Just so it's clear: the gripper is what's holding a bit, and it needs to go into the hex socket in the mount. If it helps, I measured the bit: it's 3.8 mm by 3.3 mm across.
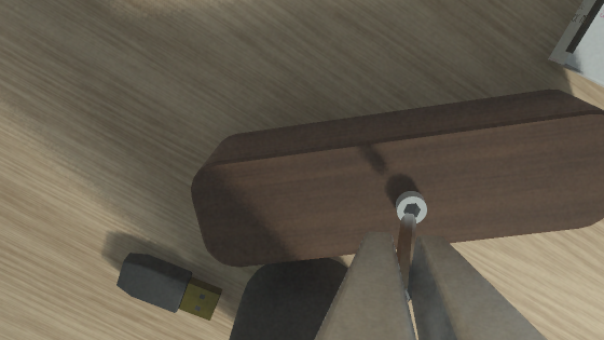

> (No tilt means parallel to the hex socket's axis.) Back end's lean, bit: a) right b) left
b
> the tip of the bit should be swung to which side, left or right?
left
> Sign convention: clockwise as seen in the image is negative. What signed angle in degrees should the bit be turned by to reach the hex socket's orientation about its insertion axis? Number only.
11.5
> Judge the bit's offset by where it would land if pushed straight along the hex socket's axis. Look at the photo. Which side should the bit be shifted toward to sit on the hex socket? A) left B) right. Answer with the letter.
B
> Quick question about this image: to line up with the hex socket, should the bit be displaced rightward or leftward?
It should be displaced rightward.
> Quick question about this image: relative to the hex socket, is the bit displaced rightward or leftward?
It's displaced leftward.
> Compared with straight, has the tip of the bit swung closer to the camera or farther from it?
farther
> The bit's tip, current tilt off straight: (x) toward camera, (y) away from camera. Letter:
y
